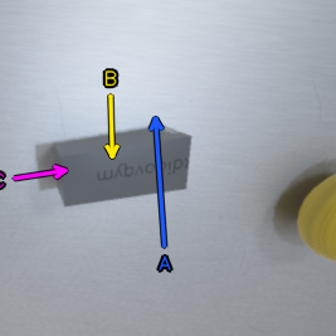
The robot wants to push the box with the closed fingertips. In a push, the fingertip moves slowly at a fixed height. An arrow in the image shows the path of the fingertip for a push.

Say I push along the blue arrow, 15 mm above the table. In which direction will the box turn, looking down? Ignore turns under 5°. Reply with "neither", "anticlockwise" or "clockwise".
anticlockwise
